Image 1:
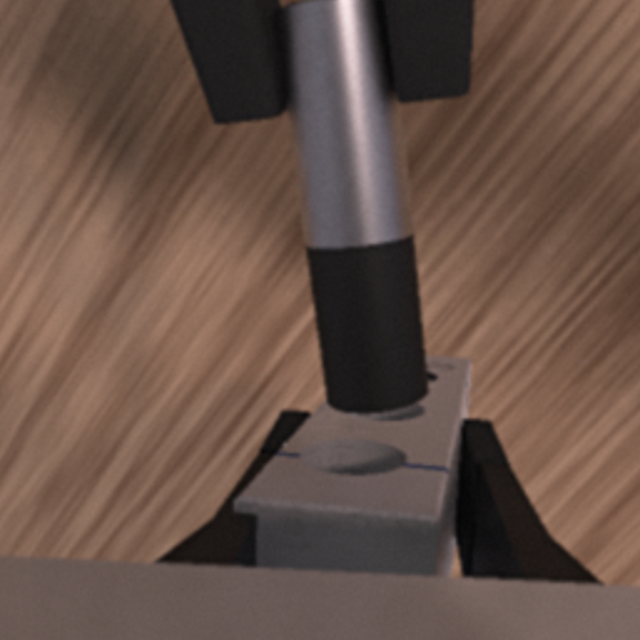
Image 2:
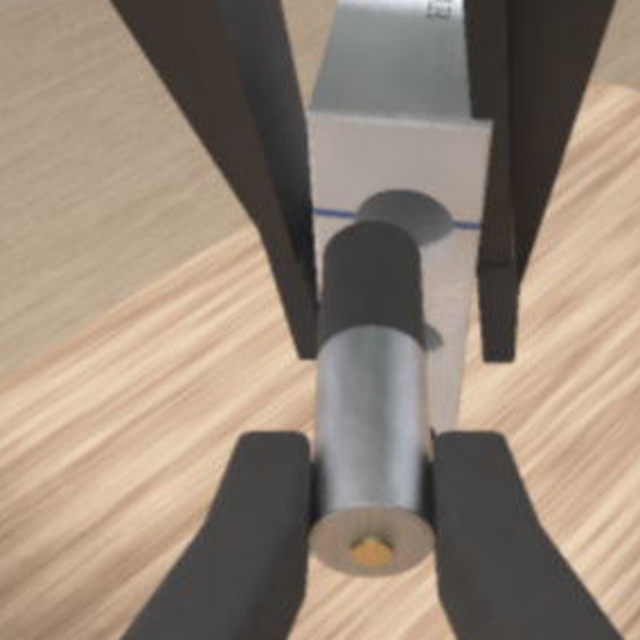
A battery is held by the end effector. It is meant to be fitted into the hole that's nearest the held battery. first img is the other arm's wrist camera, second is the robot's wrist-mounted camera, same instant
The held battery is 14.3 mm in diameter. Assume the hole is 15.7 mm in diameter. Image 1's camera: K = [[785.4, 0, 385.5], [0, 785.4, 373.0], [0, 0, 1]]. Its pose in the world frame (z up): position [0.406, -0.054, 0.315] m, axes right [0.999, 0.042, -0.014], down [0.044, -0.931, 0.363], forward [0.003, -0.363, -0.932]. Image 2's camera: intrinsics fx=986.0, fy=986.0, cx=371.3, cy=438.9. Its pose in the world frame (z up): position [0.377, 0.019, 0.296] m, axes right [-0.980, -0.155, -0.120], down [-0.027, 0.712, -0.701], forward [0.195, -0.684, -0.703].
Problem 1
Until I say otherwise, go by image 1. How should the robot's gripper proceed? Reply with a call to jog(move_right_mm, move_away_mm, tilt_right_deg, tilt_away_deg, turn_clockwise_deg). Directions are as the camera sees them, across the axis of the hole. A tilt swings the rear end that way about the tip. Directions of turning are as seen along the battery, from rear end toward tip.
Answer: jog(-3.1, 3.3, 9, 5, 0)
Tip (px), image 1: (377, 397)
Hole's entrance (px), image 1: (353, 456)
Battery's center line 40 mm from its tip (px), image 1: (342, 92)
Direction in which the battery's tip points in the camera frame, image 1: [0.11, 0.95, 0.30]
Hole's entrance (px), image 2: (404, 229)
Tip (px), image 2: (371, 259)
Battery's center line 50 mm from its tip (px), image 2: (371, 544)
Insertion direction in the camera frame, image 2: [0.14, -0.81, 0.58]
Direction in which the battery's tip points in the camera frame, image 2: [0.00, -0.75, 0.66]
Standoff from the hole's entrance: 9.9 mm
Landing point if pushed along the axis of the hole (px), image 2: (380, 213)
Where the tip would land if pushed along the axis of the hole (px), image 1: (375, 464)
